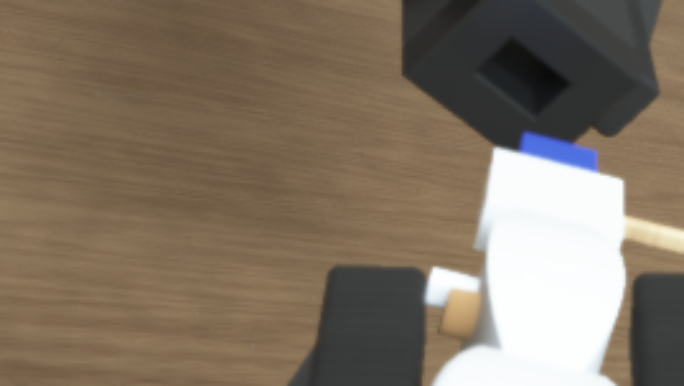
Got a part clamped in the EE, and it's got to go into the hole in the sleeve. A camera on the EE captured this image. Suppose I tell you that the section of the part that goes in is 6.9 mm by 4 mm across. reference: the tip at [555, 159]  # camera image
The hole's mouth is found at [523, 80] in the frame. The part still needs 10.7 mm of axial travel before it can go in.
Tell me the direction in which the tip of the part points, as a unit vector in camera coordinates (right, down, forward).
[0.04, -0.30, 0.95]

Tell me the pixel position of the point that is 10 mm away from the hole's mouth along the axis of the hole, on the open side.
[530, 138]

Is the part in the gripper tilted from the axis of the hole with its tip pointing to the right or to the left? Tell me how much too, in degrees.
6° right

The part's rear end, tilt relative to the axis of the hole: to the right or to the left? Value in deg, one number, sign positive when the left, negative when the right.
6

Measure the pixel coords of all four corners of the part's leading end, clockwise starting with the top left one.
[524, 131], [596, 150], [585, 187], [513, 169]

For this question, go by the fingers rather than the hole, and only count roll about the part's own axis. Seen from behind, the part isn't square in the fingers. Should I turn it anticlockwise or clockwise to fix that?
anticlockwise

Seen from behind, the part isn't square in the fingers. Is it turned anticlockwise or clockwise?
clockwise

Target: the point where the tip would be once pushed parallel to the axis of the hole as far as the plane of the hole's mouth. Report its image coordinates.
[546, 96]

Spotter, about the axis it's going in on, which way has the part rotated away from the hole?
Counterclockwise

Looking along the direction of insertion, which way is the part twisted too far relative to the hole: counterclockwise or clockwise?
counterclockwise

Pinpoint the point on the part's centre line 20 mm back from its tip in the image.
[545, 274]

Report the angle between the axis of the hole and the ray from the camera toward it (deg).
32

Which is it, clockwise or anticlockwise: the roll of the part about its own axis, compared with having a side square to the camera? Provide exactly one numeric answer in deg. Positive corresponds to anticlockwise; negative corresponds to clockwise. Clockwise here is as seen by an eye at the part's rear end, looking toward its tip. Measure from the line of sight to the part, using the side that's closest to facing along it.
-10

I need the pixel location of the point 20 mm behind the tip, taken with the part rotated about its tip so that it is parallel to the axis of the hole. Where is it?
[572, 297]

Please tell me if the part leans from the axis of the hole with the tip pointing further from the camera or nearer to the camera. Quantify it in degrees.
7° further

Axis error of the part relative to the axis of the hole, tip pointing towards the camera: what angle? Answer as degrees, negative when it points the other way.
-7

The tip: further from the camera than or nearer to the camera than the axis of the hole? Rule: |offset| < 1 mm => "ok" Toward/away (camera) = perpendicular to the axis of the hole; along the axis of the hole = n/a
further

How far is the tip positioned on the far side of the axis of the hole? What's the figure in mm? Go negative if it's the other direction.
2.2

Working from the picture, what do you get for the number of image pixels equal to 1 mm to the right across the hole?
10.3

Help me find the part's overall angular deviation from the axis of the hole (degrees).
9
